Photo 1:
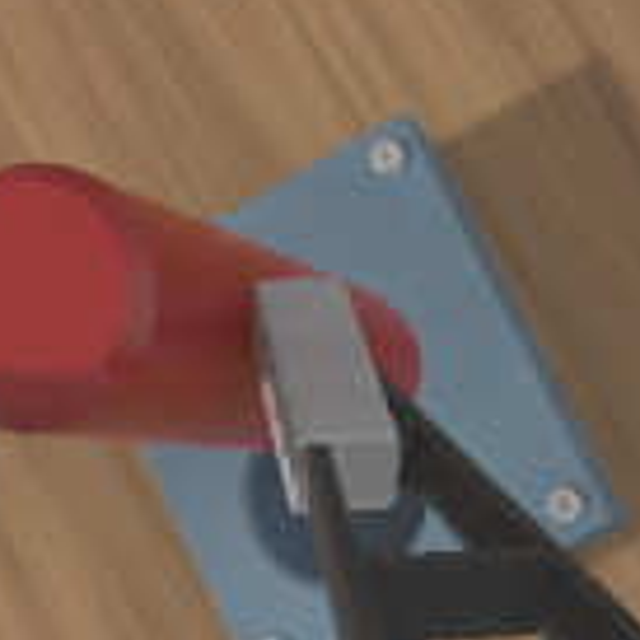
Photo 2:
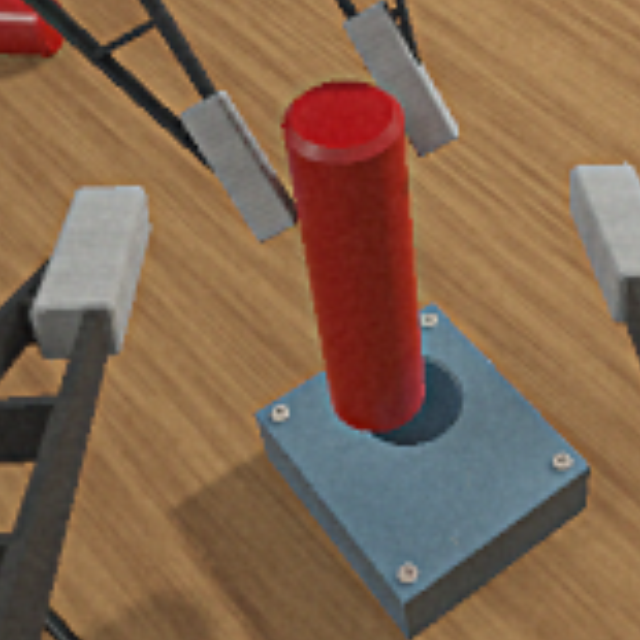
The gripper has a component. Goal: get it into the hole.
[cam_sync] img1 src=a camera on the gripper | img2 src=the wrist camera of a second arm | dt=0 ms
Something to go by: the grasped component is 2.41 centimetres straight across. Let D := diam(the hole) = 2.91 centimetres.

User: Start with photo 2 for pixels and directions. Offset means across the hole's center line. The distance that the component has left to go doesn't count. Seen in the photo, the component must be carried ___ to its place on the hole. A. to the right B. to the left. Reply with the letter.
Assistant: A
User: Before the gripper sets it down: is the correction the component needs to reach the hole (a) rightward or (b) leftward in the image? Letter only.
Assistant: a
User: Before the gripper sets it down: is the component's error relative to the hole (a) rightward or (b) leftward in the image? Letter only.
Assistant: b
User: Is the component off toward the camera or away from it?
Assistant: toward
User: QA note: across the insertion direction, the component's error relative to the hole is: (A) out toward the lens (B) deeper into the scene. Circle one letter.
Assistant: A
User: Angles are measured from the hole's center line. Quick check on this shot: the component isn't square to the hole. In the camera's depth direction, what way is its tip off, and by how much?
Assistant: Toward the camera, 2°
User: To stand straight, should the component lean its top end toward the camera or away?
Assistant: toward
